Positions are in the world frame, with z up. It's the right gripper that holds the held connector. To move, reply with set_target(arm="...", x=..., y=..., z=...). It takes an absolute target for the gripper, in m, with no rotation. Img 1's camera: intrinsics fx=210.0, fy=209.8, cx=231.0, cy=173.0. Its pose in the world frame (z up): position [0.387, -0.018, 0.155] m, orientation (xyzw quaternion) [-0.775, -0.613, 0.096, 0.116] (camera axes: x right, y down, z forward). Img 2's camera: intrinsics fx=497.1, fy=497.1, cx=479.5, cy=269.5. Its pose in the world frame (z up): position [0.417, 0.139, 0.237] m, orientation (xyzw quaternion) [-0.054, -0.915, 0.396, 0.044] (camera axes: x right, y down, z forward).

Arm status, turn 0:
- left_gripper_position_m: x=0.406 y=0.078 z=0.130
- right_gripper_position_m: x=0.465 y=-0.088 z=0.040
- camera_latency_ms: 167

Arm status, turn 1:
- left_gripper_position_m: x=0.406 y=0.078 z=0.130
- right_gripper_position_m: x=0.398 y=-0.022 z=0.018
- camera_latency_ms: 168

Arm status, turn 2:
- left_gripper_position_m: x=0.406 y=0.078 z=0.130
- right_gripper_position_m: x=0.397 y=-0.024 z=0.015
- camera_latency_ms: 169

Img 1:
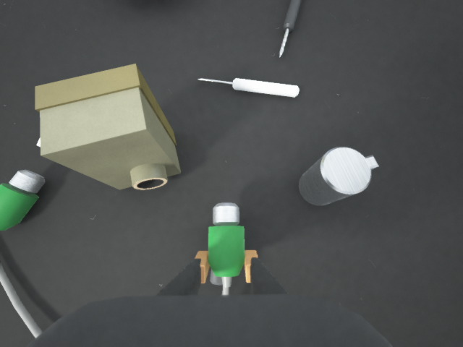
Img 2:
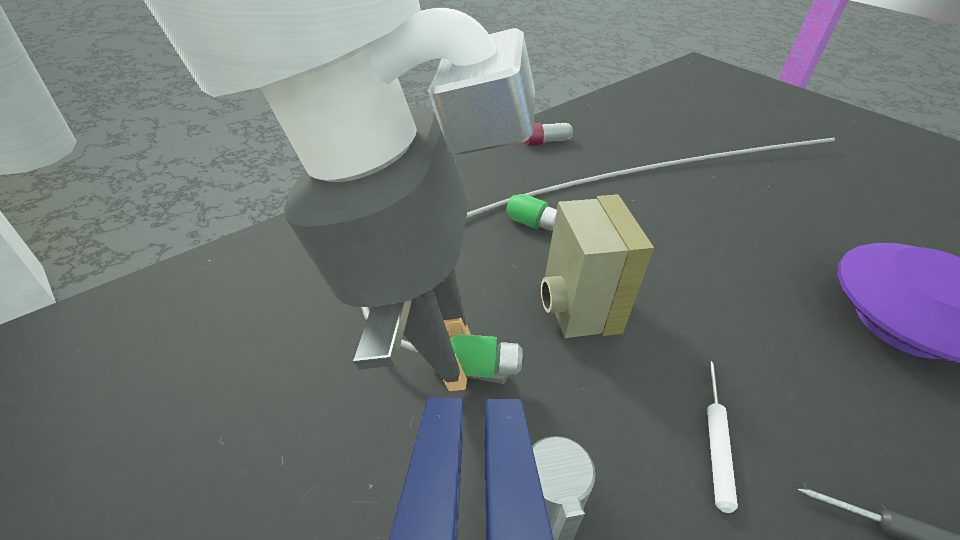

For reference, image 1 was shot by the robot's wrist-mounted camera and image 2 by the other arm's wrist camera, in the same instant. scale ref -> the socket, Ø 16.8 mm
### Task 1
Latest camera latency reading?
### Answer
169 ms
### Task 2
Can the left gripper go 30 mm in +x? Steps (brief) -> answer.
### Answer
Now at x=0.406 y=0.078 z=0.130
Move by x=0.030 y=0.000 z=0.000
x: 0.406 + 0.030 = 0.436
y: 0.078 + 0.000 = 0.078
z: 0.130 + 0.000 = 0.130
=> set_target(arm="left", x=0.436, y=0.078, z=0.130)
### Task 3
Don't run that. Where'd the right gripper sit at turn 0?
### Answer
x=0.465 y=-0.088 z=0.040
